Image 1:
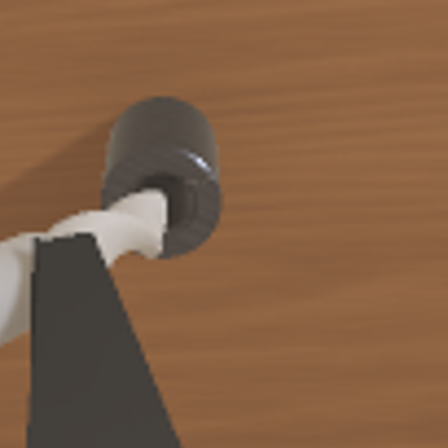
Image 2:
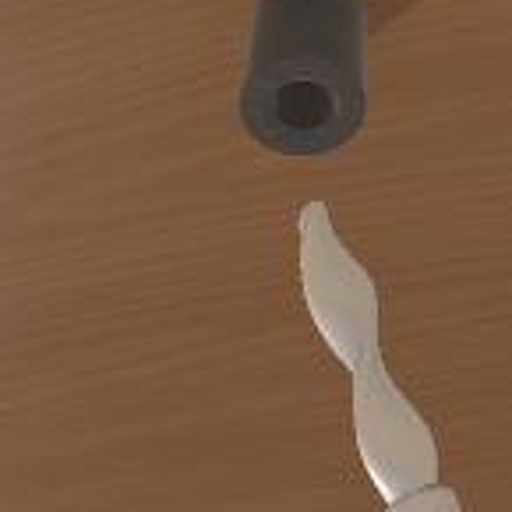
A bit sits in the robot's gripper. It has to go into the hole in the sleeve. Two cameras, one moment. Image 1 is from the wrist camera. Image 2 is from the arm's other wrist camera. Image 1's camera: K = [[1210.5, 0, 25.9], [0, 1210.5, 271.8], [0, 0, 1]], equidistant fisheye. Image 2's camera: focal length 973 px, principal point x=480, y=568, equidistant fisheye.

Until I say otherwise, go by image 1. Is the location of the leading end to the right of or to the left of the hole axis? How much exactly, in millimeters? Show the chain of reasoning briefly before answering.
Leading end at x=151, y=222, hole at x=160, y=204
Gap along the axis ≈ 23.2 mm
Pushed straight in, it lands at x=153, y=173
Its miss has a component of 8.4 px to the left
Scale that way ≈ 5.4 px/mm
Offset = 8.4 / 5.4 = 1.6 mm
Answer: left, 1.6 mm

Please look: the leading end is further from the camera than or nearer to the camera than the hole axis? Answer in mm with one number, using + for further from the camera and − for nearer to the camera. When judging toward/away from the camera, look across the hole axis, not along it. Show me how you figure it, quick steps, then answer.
Image 1: leading end at x=151, y=222, hole at x=160, y=204
Image 2: leading end at x=312, y=219, hole at x=302, y=109
Let g be the gap along the axis, d the offset away from image 1's camera, and s the offset to the right in image 1
s ≈ -1.6 mm
In image 1 it looks 3.0 mm out along the axis: 0.38 g + 0.93 d + 0.01 s = 3.0
In image 2 it looks 18.5 mm out along the axis: 0.6 g - 0.79 d + 0.15 s = 18.5
Solving: g = 23.1 mm, d = -6.2 mm
Answer: -6.2

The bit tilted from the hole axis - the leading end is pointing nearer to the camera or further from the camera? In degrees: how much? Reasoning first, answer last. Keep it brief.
Leading end at x=151, y=222
50 mm back along its center line: x=43, y=272
If it were straight, that would be at x=144, y=374
The difference has a component of 85.4 px nearer to the camera
At about 6.87 px/mm, that's 85.4 / 6.87 = 12.4 mm
Its rear end leans asin(12.4 / 50) = 14° that way, so its leading end points further from the camera
Answer: further, 14°

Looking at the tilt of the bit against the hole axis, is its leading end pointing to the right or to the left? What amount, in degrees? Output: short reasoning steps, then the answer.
Leading end at x=151, y=222
50 mm back along its center line: x=43, y=272
If it were straight, that would be at x=144, y=374
The difference has a component of 103.7 px to the left
At about 7.77 px/mm, that's 103.7 / 7.77 = 13.3 mm
Its rear end leans asin(13.3 / 50) = 15° that way, so its leading end points to the right
Answer: right, 15°
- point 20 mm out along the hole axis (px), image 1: x=159, y=248
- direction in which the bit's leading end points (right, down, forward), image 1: [0.37, -0.17, 0.91]
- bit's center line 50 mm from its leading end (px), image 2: x=412, y=489
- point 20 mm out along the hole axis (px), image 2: x=298, y=181
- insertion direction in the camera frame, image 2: [-0.09, -0.89, 0.44]
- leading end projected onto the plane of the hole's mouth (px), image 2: x=315, y=135
